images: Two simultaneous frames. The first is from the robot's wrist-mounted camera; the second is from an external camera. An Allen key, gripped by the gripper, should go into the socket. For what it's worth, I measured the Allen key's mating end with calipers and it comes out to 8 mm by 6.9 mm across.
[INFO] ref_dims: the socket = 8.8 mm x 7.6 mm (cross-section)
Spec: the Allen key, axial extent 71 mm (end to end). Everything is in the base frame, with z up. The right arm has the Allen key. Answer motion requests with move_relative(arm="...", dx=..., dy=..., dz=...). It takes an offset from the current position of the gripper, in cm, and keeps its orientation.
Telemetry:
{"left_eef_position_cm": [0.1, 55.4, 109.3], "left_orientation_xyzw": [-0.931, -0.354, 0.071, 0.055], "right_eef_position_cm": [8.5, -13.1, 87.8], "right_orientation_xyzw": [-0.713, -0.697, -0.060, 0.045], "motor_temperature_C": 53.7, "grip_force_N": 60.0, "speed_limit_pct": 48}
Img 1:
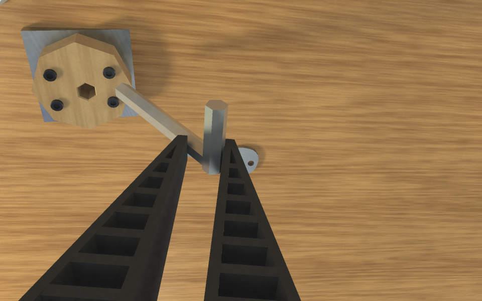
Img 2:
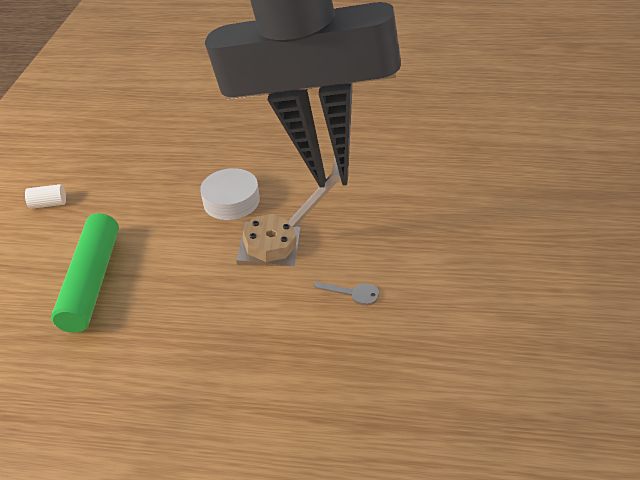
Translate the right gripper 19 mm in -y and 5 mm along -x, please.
move_relative(arm="right", dx=-0.5, dy=-1.9, dz=0.0)
